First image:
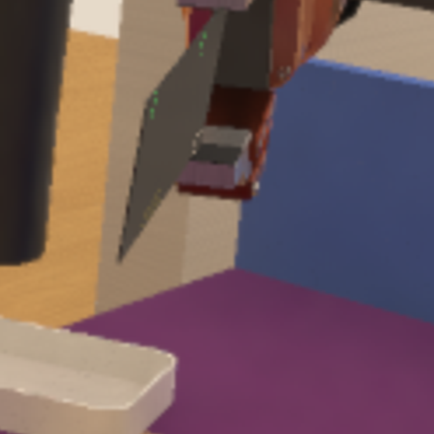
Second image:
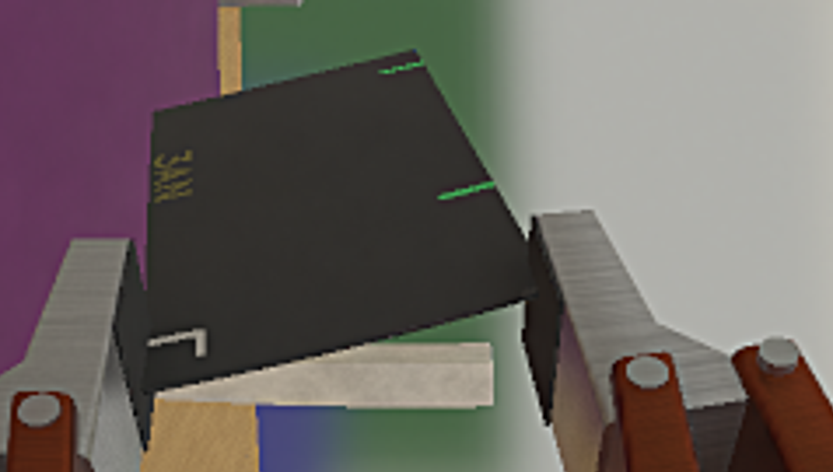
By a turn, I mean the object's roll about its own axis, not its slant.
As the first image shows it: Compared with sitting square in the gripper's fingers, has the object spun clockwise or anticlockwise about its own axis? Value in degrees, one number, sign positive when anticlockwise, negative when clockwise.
-8.6
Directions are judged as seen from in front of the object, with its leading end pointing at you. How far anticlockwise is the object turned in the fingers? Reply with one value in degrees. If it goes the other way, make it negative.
-8.6
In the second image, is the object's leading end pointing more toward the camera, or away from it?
away
